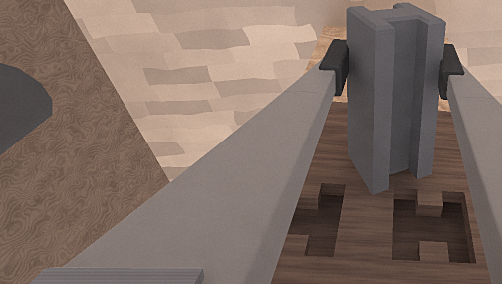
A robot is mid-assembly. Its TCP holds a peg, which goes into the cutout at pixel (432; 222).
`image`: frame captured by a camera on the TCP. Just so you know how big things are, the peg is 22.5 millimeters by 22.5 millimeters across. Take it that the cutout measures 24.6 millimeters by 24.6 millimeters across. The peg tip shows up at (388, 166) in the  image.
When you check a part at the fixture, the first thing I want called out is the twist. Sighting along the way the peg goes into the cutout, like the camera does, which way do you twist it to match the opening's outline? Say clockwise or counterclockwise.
clockwise

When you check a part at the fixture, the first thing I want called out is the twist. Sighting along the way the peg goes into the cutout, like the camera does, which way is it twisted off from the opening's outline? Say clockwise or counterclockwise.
counterclockwise

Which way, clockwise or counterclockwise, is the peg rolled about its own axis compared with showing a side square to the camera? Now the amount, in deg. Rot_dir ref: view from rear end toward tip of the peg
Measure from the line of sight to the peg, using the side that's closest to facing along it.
Counterclockwise, 27 deg

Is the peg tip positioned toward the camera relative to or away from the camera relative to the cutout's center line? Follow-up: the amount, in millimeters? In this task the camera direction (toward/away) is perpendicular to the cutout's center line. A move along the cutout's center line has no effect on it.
Away, 17 mm

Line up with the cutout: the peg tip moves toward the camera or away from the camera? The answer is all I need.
Toward

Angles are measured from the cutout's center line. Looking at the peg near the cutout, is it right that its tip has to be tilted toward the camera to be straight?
No

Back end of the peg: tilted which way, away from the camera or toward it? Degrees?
Away from the camera, 8°

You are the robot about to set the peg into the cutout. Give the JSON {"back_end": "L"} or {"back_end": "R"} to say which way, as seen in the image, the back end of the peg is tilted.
{"back_end": "L"}

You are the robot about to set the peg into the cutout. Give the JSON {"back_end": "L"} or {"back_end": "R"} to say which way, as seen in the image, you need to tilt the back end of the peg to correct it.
{"back_end": "R"}

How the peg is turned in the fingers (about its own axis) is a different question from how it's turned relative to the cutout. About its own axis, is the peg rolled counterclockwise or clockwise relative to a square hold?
Counterclockwise

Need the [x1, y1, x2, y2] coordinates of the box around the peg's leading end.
[353, 144, 424, 192]

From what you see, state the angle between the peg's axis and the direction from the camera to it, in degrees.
51 deg

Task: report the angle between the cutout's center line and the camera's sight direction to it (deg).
36 deg

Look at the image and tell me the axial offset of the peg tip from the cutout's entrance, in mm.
2 mm

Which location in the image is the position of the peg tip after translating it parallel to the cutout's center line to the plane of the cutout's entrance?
(388, 170)

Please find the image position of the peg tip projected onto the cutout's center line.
(433, 218)

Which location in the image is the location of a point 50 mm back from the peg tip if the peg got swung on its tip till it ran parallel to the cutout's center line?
(404, 45)

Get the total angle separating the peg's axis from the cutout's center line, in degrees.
10 deg
